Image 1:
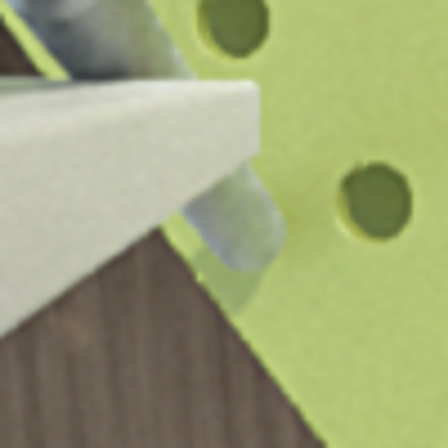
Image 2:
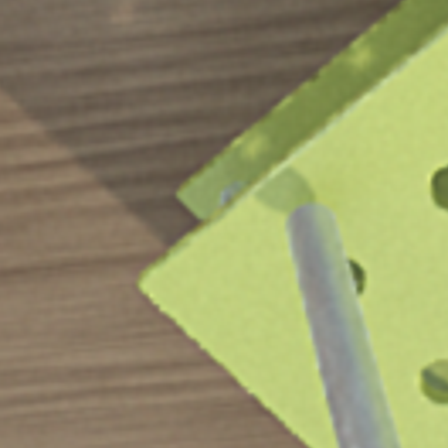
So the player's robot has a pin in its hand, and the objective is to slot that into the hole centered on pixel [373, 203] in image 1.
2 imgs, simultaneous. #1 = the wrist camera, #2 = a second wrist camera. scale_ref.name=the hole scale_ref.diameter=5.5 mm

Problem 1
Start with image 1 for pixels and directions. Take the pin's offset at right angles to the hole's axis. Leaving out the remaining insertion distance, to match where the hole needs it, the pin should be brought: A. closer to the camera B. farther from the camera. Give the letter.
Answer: A
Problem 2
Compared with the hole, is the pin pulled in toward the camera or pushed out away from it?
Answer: Pushed out
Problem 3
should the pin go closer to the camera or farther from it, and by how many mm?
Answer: closer to the camera, 9 mm
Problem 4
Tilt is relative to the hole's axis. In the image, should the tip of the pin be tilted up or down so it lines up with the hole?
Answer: up
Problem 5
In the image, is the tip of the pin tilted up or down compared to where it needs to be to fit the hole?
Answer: down
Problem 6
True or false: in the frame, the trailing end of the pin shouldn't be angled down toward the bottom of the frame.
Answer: False
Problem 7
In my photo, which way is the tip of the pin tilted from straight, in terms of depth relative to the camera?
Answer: Away from the camera
